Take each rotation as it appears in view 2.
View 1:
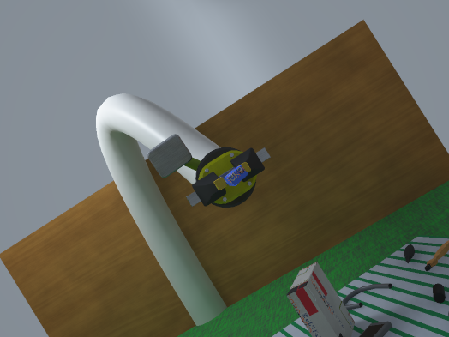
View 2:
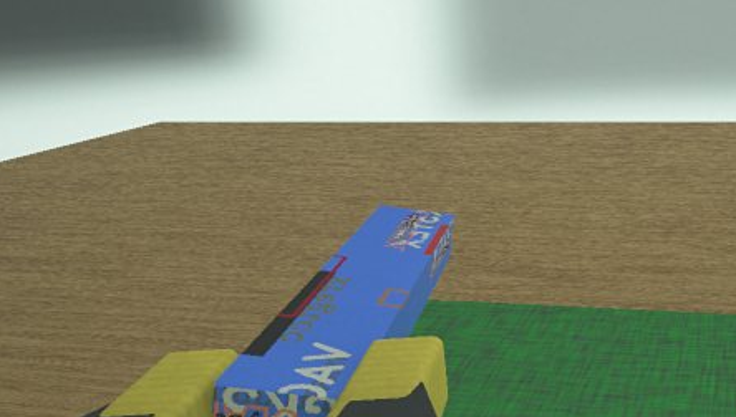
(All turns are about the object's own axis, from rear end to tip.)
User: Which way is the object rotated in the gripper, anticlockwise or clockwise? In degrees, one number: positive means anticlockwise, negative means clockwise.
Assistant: -11
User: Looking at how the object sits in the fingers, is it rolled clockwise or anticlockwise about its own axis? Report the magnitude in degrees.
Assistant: 11° clockwise
